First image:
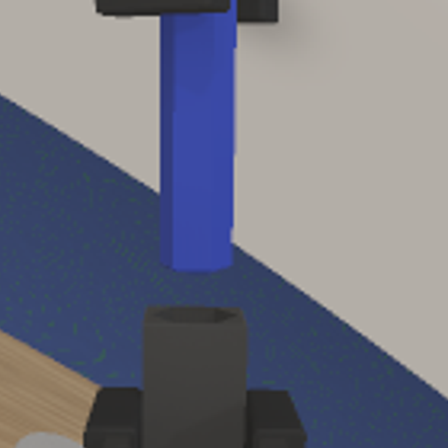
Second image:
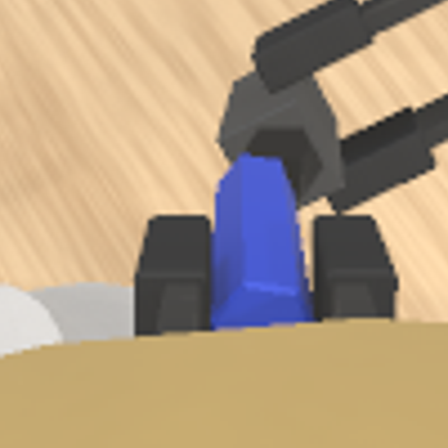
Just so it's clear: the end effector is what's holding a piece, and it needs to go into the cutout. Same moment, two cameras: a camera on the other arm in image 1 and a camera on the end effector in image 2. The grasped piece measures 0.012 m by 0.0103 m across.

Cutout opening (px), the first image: (194, 314)
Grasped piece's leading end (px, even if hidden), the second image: (255, 188)
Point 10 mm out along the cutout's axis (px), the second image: (278, 183)
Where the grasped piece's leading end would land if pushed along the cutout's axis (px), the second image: (257, 175)
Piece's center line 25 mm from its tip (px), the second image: (258, 240)
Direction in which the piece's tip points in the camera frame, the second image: [0.05, -0.34, 0.94]
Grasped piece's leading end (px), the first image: (195, 266)
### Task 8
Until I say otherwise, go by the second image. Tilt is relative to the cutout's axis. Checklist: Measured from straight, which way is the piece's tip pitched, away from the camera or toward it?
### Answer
The tip is pitched 2° away from the camera.
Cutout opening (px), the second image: (280, 164)
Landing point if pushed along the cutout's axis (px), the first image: (194, 309)
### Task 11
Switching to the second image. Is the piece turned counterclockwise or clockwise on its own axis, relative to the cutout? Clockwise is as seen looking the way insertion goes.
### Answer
Clockwise
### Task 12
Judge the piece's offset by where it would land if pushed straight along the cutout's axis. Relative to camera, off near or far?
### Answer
Far
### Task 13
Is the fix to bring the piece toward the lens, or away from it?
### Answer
Toward the lens, 2 mm.
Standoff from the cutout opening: 7 mm
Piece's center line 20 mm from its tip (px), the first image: (196, 145)
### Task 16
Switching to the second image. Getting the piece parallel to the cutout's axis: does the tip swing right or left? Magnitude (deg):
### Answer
3 degrees right
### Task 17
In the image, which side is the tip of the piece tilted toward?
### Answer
Left
